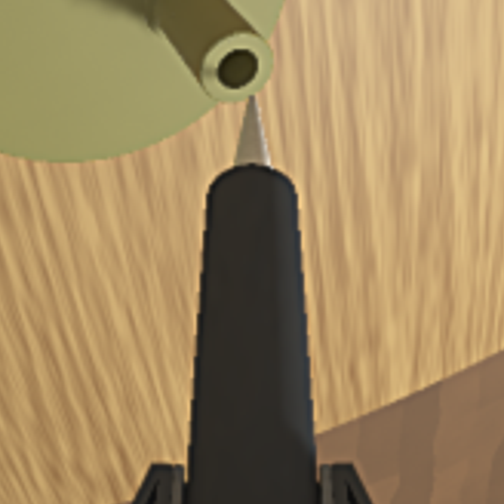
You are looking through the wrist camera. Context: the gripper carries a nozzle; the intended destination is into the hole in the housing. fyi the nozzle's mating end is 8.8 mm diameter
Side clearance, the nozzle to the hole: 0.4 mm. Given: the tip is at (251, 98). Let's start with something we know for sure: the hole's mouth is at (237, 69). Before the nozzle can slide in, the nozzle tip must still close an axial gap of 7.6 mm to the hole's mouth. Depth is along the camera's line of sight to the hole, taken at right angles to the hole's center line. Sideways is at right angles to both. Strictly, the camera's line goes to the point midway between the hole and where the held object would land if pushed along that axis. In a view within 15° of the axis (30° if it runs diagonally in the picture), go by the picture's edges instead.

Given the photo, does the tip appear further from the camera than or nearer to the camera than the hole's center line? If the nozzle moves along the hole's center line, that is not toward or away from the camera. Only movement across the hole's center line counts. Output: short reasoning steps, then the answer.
Tip at (251, 98), hole at (237, 69)
Gap along the axis ≈ 7.6 mm
Pushed straight in, it lands at (238, 81)
Its miss has a component of 10.4 px further from the camera
Scale that way ≈ 3.87 px/mm
Offset = 10.4 / 3.87 = 2.7 mm
So: further

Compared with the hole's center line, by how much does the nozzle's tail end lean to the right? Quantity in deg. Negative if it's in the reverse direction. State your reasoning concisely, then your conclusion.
Tip at (251, 98)
50 mm back along its center line: (251, 259)
If it were straight, that would be at (369, 239)
The difference has a component of 101.1 px to the left
At about 6.31 px/mm, that's 101.1 / 6.31 = 16.0 mm
Its tail end leans asin(16.0 / 50) = 19° that way, so its tip points to the right
So: -19
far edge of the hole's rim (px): (249, 83)
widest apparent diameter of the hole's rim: 45 px
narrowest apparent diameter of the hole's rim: 37 px
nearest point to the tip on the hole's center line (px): (251, 85)
